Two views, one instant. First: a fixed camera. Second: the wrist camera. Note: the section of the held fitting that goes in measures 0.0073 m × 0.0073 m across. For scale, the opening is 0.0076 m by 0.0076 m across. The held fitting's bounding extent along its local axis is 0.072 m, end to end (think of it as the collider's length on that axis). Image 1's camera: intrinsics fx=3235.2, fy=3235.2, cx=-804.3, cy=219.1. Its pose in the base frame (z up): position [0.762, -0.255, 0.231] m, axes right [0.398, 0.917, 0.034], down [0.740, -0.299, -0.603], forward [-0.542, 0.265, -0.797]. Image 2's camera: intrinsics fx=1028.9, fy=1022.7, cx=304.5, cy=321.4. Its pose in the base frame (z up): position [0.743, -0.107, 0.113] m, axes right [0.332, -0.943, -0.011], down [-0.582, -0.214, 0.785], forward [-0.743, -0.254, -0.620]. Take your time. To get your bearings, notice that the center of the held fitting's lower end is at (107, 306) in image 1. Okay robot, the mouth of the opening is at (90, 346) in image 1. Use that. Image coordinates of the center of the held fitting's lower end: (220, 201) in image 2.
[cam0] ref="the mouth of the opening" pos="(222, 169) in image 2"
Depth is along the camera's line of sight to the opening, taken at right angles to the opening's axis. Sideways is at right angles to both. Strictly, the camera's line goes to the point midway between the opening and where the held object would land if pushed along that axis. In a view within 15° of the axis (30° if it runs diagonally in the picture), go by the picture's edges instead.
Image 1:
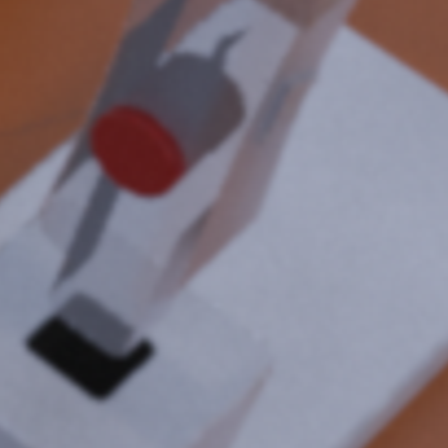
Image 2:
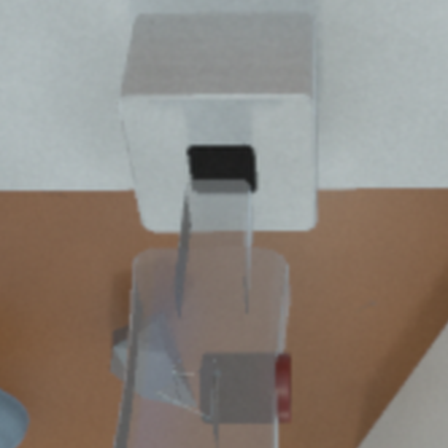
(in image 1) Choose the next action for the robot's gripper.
It's lined up and straight, so slide it straight in.
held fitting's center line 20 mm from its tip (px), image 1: (178, 147)
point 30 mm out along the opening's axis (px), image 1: (196, 107)
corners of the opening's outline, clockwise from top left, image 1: (22, 344), (80, 291), (157, 348), (100, 402)
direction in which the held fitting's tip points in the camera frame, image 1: [-0.03, 0.60, 0.80]
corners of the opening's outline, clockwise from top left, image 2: (187, 146), (252, 145), (256, 192), (194, 192)
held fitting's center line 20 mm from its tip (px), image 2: (208, 338)
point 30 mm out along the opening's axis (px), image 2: (204, 375)
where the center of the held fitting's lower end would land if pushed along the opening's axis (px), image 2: (222, 169)
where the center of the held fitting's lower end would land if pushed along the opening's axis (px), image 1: (90, 346)

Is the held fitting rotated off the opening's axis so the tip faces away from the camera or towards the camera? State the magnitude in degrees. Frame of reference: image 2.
0°
